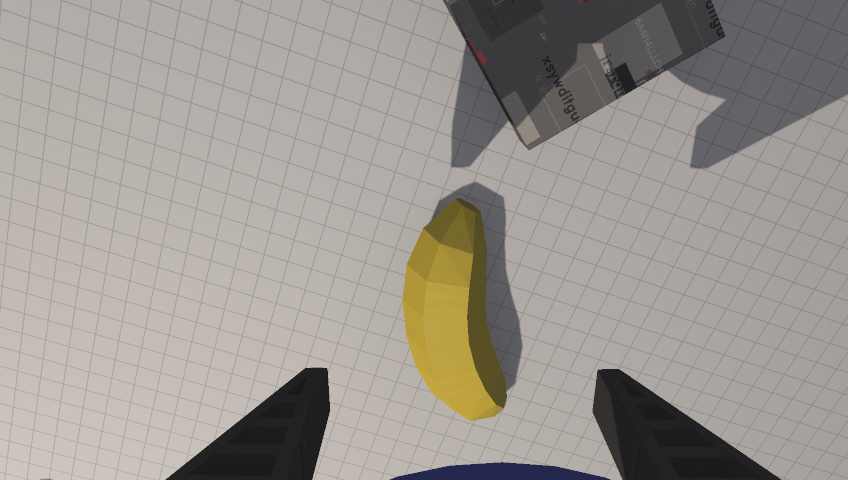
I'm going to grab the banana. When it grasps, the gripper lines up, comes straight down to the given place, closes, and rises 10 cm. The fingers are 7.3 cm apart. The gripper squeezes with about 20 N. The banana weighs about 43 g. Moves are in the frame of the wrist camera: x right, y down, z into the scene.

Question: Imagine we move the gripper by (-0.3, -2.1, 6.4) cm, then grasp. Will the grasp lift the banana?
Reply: Yes

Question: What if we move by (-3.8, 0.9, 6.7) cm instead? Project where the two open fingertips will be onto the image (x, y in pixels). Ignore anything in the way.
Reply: (261, 365) and (446, 366)

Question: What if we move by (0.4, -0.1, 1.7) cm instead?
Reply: (351, 371) and (590, 372)
